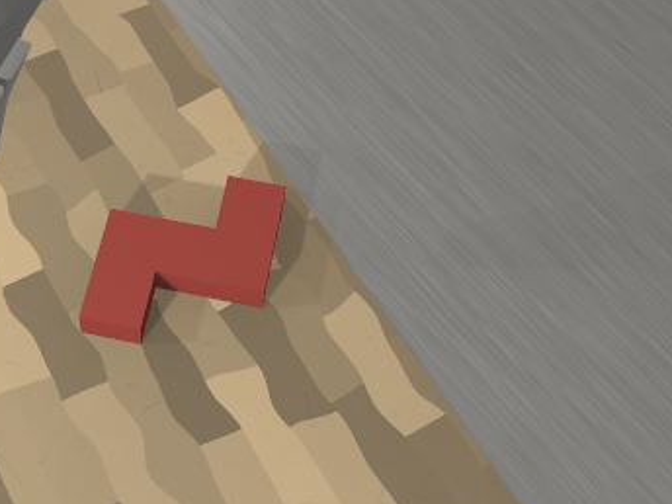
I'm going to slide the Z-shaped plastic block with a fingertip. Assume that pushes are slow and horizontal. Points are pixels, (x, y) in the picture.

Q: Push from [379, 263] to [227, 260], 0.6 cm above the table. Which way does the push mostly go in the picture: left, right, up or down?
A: left

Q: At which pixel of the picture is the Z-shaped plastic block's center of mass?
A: [185, 257]

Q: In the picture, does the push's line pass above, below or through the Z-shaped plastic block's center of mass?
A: Through it

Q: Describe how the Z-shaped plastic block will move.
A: It slides along with almost no turn.
